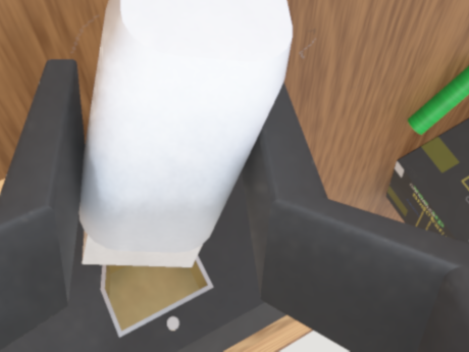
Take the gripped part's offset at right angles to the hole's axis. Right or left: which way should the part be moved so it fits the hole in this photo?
right
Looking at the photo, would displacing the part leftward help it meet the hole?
No
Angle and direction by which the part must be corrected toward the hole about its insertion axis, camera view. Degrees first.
25° counterclockwise
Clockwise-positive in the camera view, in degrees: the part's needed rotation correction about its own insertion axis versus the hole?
-25°
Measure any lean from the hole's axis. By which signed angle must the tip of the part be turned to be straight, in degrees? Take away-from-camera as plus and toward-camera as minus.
+4°
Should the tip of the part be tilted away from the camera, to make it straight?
Yes
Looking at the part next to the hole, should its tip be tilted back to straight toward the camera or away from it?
Its tip should be tilted back away from the camera.
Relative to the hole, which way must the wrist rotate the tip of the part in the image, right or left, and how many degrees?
Right, 10 degrees
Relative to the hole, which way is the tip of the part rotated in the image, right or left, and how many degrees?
Left, 10 degrees
